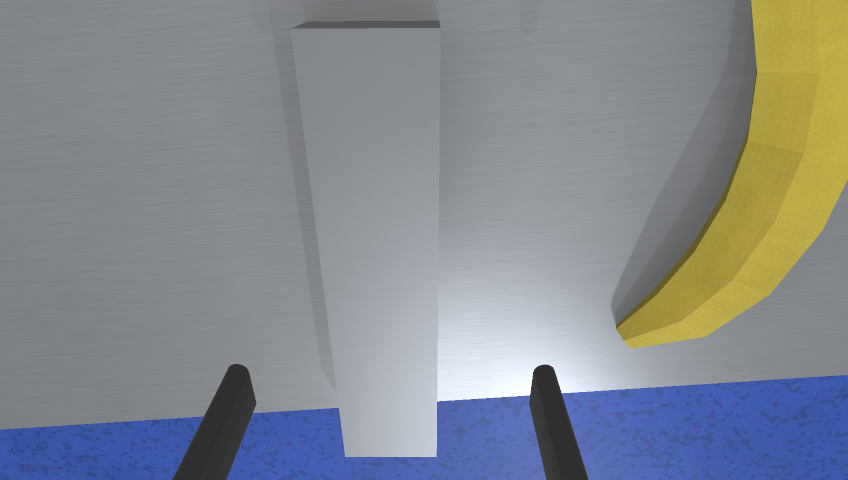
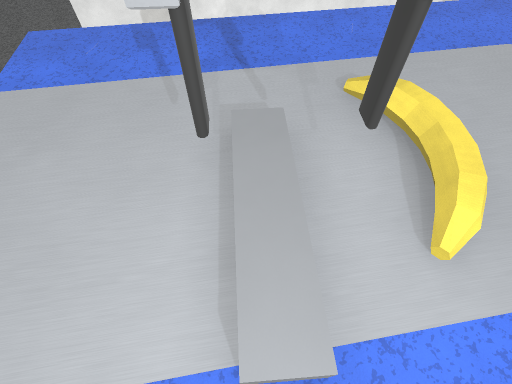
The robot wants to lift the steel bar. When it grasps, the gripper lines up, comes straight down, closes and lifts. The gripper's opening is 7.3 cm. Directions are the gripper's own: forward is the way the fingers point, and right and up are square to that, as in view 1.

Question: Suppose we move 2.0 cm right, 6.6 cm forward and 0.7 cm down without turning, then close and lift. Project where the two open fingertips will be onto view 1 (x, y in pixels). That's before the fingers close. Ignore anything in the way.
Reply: [360, 272] and [548, 271]

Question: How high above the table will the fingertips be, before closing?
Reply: 0.8 cm

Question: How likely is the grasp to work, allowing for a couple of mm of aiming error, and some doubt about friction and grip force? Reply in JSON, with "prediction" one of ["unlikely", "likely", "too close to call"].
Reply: {"prediction": "unlikely"}

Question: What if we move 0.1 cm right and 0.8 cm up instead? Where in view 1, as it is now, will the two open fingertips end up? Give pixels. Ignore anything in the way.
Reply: [252, 361] and [536, 361]

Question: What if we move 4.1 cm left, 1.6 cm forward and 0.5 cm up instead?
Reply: [128, 329] and [380, 329]

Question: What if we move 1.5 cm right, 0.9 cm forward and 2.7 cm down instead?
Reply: [328, 425] and [567, 426]

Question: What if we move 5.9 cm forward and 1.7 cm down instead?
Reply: [309, 302] and [498, 302]

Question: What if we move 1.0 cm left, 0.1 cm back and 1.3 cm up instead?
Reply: [204, 349] and [495, 349]

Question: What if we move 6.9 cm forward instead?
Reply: [309, 252] and [498, 252]

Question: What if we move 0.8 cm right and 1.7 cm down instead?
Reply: [293, 427] and [553, 428]
